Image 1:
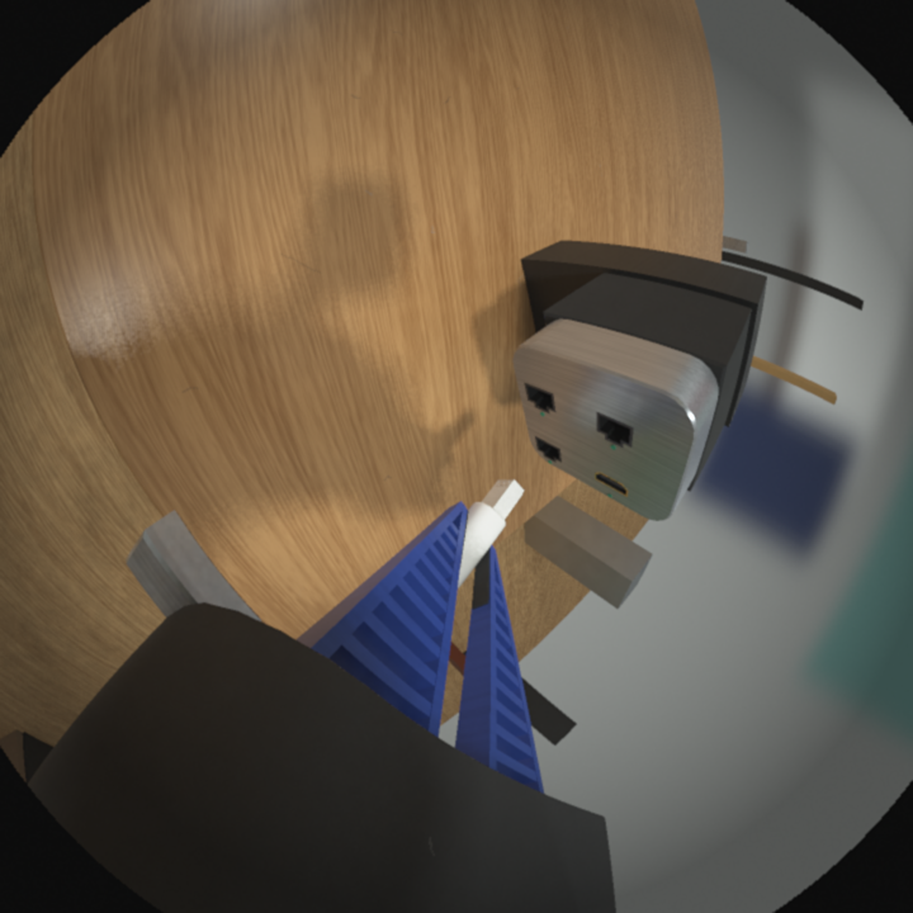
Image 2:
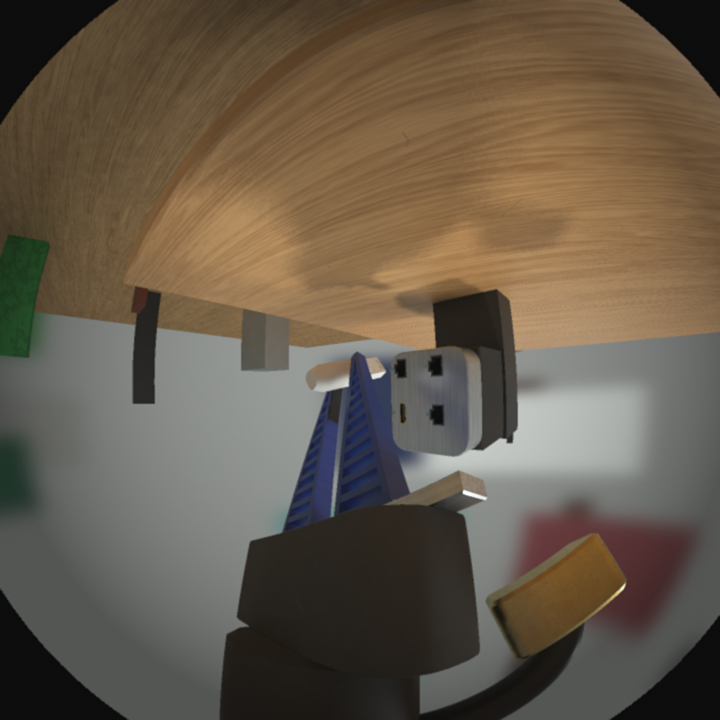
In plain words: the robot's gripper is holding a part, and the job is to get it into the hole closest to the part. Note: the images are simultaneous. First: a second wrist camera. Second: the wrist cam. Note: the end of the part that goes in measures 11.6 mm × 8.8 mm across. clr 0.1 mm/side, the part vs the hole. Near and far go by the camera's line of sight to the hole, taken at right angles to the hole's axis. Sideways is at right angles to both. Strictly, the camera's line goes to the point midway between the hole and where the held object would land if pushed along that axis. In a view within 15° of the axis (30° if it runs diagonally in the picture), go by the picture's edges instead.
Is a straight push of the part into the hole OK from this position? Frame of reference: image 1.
No. Swing the part's back end 9° toward the top of the picture and 3° to the far side, pivoting on its leading end. Turn it 33° clockwise, as seen from its back end. Shift the part 1 mm to the near side. Then guide it straight in.
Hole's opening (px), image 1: [548, 449]
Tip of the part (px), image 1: [511, 484]
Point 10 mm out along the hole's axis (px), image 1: [533, 464]
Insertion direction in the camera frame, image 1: [0.71, -0.62, 0.32]
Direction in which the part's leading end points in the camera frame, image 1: [0.59, -0.71, 0.38]
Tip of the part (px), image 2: [379, 367]
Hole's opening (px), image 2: [401, 368]
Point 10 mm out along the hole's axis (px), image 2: [392, 368]
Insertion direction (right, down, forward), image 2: [0.70, 0.05, 0.71]
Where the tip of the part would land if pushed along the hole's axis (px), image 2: [401, 367]
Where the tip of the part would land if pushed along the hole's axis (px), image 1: [547, 449]
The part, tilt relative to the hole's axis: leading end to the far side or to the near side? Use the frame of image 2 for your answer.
Near side
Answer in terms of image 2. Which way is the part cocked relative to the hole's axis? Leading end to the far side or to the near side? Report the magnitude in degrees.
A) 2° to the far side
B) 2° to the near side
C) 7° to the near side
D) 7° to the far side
B
